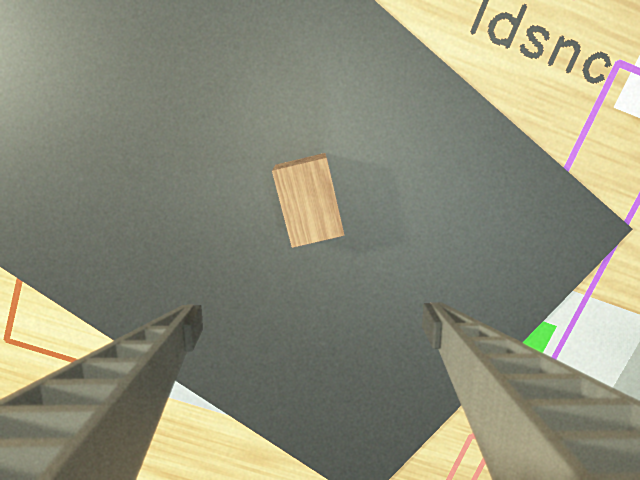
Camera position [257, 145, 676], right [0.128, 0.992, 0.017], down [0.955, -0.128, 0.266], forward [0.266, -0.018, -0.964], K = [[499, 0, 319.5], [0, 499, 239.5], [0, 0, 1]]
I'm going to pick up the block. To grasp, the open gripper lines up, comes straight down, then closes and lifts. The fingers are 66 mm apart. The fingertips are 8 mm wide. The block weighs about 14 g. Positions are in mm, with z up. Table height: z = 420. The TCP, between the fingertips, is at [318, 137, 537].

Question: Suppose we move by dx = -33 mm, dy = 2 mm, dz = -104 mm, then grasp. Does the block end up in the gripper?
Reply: Yes
